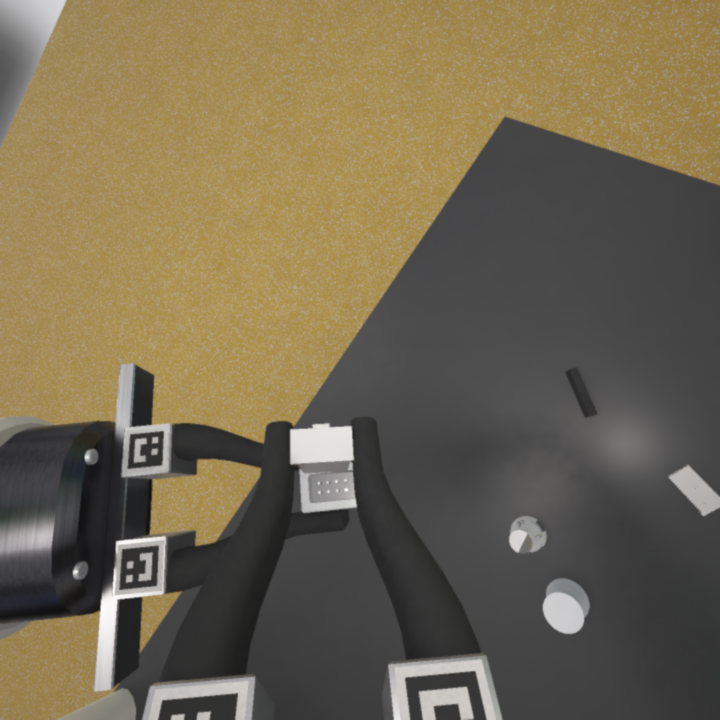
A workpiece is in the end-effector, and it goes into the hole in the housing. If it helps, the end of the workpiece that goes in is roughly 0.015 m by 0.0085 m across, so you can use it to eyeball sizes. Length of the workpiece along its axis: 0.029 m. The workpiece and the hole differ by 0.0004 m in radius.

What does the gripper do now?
Tilt the workpiece's back end 3.1 degrees toward the bottom of the picture, pivoting on its tip. Turn it 2.0 degrees anticlockwise, as seen from its back end. Shift the workpiece 2.3 mm to the right and 8.6 mm toward the bottom of the picture. Then guide it straight in.
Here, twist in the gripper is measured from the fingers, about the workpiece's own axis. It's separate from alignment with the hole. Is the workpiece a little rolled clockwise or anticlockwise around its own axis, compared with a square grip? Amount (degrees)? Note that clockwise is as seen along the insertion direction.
0.0 degrees
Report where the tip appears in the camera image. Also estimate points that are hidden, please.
(325, 459)
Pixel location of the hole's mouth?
(332, 486)
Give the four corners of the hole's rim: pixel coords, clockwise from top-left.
(307, 474), (354, 469), (357, 498), (309, 503)
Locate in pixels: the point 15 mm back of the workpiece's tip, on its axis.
(323, 452)
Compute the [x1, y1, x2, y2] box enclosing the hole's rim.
[307, 469, 357, 503]
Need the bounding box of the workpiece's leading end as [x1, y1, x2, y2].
[302, 445, 348, 473]
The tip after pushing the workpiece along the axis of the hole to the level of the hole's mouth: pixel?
(325, 459)
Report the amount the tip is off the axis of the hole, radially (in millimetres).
8.9
